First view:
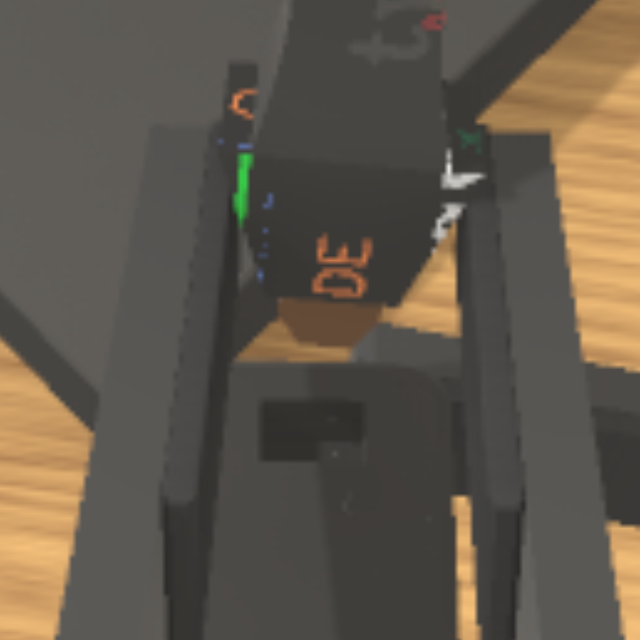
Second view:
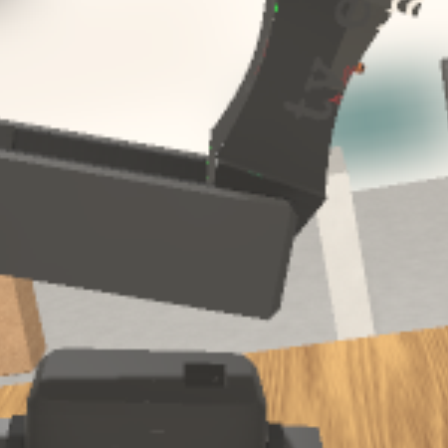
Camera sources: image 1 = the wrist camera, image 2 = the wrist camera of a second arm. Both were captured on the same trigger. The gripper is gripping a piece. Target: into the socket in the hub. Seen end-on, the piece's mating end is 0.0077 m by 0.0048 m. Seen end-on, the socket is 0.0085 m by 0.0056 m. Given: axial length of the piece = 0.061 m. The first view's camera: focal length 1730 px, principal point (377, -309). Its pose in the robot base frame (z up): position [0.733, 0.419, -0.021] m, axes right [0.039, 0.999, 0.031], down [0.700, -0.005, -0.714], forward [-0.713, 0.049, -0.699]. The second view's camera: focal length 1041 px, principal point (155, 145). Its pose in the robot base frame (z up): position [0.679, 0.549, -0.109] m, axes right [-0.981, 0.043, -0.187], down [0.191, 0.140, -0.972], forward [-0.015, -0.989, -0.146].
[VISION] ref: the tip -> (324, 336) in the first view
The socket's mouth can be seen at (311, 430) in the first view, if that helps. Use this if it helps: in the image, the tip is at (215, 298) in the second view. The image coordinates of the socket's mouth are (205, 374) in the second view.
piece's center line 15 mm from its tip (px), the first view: (345, 162)
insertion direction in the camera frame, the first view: [-0.02, 0.85, 0.53]
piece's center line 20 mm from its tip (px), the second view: (268, 152)
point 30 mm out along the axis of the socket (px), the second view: (213, 144)
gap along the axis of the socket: 10 mm
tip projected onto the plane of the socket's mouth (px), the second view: (212, 377)
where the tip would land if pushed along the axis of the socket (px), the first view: (324, 421)
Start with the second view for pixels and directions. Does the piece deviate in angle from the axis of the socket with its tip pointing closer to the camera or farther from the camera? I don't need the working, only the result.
farther
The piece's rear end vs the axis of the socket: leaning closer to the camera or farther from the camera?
closer
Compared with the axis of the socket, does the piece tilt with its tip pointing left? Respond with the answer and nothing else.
yes
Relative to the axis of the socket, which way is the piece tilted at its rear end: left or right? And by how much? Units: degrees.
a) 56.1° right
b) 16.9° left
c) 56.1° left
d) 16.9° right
d
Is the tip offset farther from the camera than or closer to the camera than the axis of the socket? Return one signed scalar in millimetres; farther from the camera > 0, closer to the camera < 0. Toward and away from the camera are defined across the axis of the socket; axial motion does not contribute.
-1
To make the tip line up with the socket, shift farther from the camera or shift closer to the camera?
farther
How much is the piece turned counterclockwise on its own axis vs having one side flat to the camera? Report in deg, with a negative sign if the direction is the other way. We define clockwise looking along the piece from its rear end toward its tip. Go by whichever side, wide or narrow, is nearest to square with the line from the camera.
9.2
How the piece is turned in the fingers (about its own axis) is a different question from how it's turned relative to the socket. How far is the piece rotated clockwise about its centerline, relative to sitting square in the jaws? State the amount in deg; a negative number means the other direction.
-0.7
